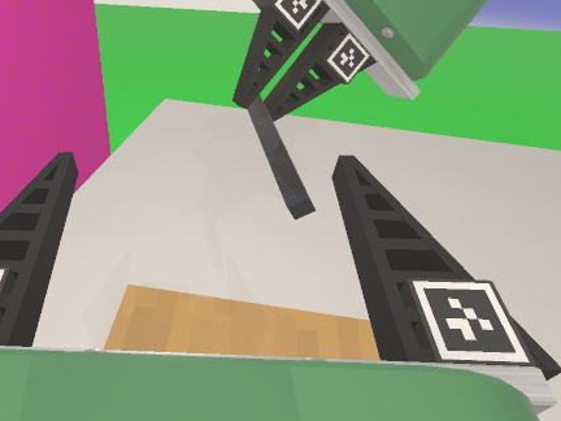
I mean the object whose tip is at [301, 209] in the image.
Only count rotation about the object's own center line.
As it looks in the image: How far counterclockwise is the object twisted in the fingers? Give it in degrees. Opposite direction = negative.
-16.1

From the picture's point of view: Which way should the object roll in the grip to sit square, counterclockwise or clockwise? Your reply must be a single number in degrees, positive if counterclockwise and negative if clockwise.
+16.1

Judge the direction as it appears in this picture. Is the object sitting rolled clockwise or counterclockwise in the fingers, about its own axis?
clockwise
